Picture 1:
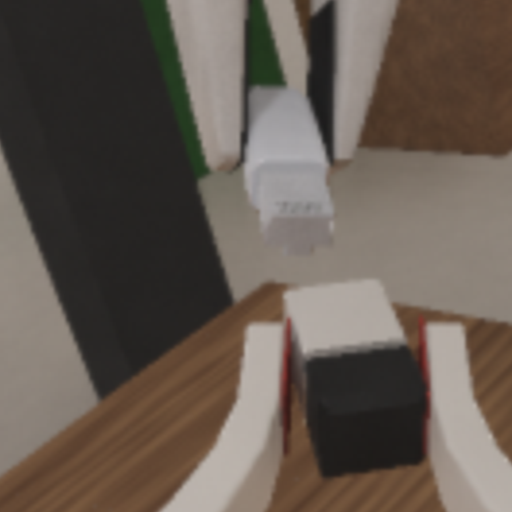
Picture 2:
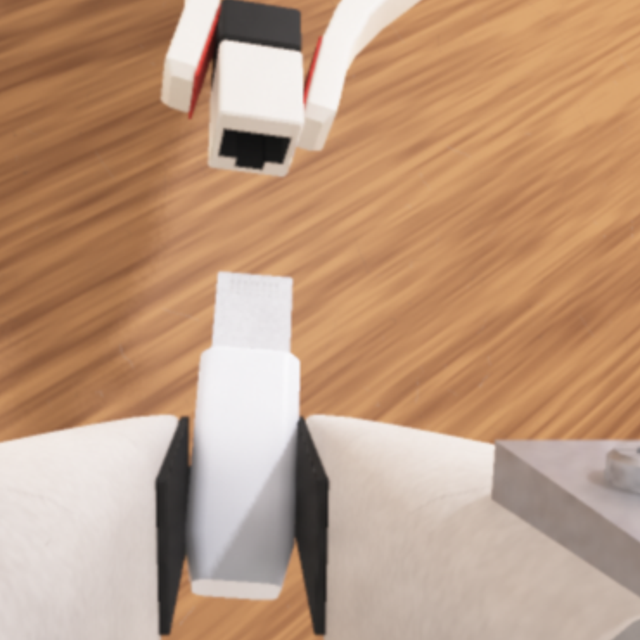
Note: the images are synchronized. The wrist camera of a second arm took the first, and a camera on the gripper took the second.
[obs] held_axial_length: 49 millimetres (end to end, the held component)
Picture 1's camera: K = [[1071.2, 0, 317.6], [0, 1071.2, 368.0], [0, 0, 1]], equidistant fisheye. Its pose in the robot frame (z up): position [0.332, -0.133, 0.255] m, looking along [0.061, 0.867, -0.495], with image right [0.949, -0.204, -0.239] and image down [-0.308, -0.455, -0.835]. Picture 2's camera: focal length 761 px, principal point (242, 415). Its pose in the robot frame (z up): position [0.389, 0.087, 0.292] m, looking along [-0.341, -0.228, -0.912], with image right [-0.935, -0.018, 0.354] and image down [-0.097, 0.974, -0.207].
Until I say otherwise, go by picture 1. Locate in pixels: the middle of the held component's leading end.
(299, 230)

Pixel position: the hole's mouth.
(333, 321)

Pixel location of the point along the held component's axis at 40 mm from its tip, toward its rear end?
(275, 125)

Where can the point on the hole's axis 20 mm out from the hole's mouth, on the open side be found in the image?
(308, 255)

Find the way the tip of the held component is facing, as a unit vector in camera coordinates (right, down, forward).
[0.14, 0.64, -0.75]

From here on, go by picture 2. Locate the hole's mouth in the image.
(254, 146)

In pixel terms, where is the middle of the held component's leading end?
(253, 286)

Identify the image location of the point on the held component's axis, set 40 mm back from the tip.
(239, 524)

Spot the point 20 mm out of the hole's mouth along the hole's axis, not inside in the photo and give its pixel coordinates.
(253, 242)

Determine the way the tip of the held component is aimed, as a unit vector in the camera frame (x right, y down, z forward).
[0.06, -0.90, 0.44]

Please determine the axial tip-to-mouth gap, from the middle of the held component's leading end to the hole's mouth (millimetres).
28.4 mm

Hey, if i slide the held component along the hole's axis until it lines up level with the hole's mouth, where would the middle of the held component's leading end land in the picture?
(254, 146)

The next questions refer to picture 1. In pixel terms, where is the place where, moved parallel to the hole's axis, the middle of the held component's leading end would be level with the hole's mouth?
(332, 321)

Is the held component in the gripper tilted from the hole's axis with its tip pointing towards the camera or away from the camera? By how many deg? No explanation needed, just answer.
Away, 2.5°

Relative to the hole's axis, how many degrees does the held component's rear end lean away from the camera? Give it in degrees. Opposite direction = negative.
-2.5

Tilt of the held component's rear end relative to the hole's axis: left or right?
Right

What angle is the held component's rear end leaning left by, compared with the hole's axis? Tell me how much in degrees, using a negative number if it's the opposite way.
-4.0

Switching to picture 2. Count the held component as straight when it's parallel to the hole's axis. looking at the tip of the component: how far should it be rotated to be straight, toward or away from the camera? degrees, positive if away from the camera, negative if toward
-3.9°

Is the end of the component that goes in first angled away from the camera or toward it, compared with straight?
away
